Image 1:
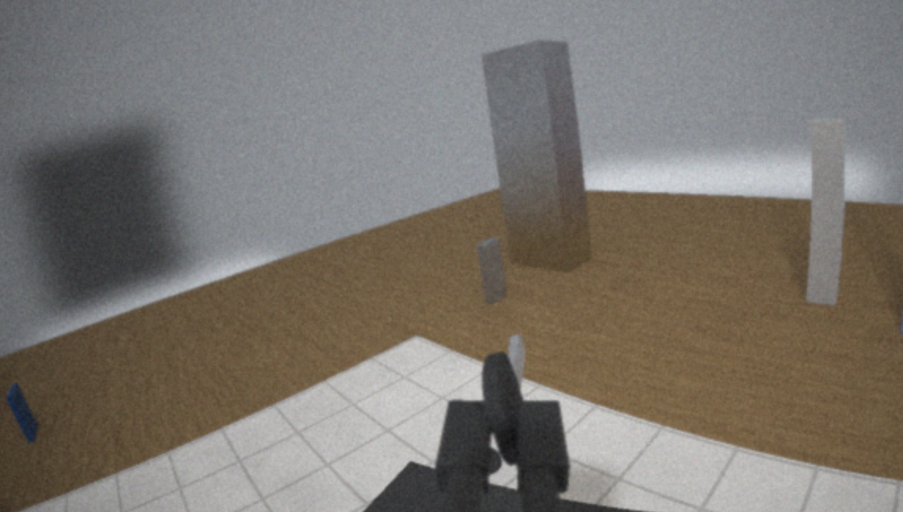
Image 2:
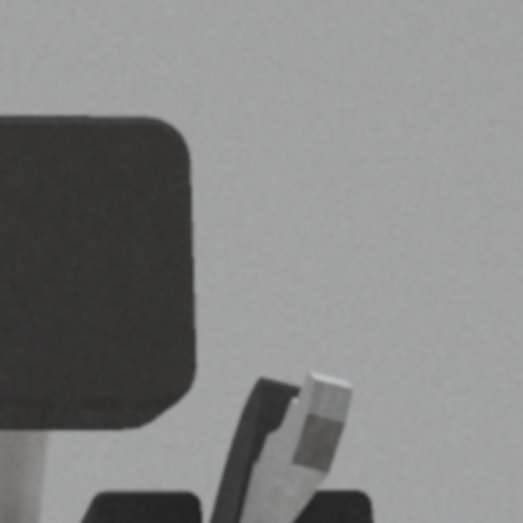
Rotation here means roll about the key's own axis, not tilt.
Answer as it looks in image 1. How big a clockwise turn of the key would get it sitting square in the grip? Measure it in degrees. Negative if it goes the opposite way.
16
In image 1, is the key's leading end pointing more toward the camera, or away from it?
away
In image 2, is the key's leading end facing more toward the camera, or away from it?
toward
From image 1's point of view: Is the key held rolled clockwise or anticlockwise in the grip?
anticlockwise
